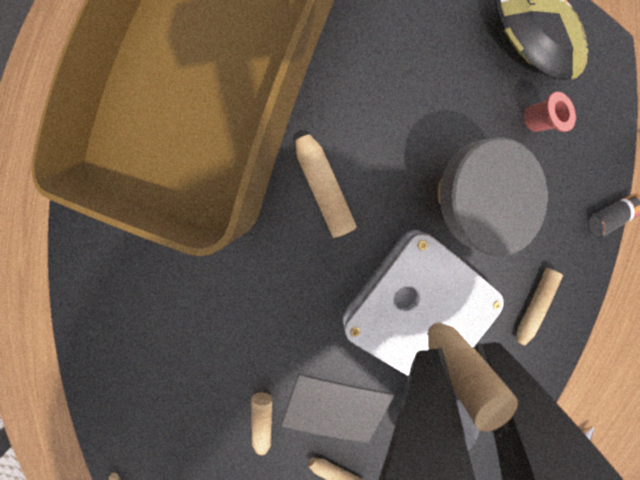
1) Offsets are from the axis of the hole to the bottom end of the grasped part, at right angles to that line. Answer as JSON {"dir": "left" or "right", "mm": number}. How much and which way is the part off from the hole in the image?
{"dir": "right", "mm": 1}
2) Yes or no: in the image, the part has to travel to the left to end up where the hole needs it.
Yes
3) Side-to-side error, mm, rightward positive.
1 mm
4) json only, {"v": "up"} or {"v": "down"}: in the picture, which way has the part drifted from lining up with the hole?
{"v": "up"}
